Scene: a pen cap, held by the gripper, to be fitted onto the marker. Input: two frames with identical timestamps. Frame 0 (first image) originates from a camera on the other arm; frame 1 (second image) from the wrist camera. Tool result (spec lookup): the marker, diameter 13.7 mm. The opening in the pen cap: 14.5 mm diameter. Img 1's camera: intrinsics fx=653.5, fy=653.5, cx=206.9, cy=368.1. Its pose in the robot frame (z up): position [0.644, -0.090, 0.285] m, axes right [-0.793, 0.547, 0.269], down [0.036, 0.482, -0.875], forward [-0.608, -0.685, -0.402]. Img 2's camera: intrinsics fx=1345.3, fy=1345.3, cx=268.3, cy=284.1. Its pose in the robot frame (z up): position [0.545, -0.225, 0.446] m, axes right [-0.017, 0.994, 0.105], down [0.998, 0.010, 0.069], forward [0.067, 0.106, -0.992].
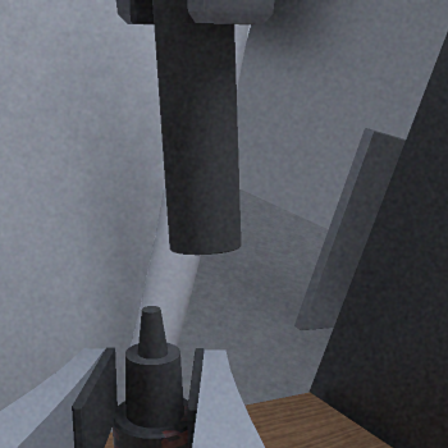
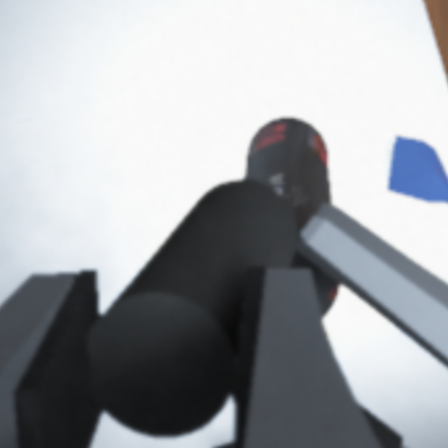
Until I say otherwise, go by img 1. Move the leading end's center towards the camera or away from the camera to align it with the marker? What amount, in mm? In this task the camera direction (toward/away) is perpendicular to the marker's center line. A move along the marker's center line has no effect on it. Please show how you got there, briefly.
Img 1: leading end at [205, 248], marker at [151, 309]
Img 2: leading end at [242, 233], marker at [282, 331]
Let g be the gap along the axis, d the offset away from img 1's camera, and s the offset to the right in img 1
s ≈ 12.4 mm
In img 1 it looks 13.7 mm out along the axis: 0.93 g + 0.37 d - 0.02 s = 13.7
In img 2 it looks -6.3 mm across the axis (right is positive): -0.85 d + 0.53 s = -6.3
Solving: g = 9.0 mm, d = 15.1 mm
Final answer: towards, 15.1 mm
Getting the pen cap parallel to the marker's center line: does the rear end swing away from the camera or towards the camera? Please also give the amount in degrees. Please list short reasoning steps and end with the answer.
If it were straight, the pen cap would be seen about 73° from end-on
It's seen about 80° from end-on
Its rear end leans 80 - 73 = 7° away from the camera, so its leading end points towards the camera
Final answer: towards, 7°
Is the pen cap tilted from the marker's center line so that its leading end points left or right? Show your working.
Leading end at [205, 248]
30 mm back along its center line: [198, 109]
If it were straight, that would be at [205, 109]
The difference has a component of 6.7 px left
At about 4.69 px/mm, that's 6.7 / 4.69 = 1.4 mm
Its rear end leans asin(1.4 / 30) = 3° that way, so its leading end points right
Final answer: right
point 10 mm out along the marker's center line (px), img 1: [149, 264]
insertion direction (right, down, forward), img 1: [0.00, 0.89, 0.45]
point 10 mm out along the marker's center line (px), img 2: [281, 354]
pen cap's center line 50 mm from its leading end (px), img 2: [173, 344]
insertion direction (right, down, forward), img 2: [0.02, -0.31, 0.95]
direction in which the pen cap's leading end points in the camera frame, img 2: [0.14, -0.28, 0.95]
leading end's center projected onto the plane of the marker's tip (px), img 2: [244, 217]
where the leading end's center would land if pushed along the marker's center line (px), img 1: [205, 284]
